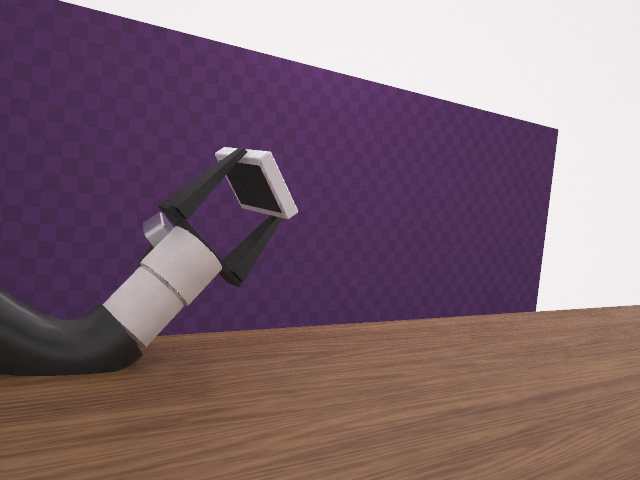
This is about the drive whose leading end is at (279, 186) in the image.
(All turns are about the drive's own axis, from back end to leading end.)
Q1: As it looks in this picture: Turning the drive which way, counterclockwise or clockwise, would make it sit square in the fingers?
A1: Counterclockwise
